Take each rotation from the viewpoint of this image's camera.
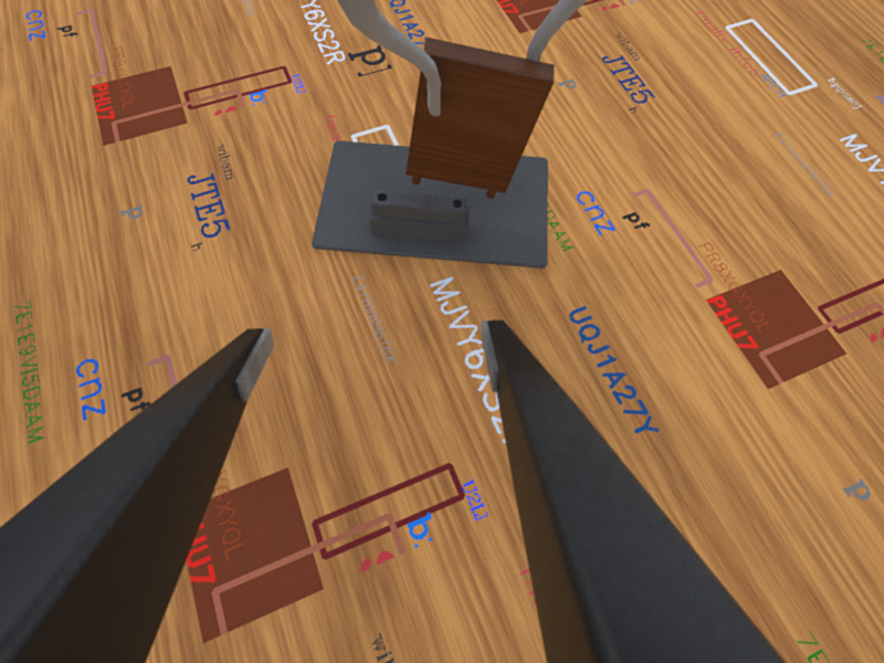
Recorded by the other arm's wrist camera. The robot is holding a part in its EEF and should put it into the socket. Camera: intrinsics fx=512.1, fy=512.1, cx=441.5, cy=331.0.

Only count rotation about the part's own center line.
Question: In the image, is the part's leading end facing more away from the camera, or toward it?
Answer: away
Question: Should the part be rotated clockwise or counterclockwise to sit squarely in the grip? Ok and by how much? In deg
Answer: counterclockwise, 24°
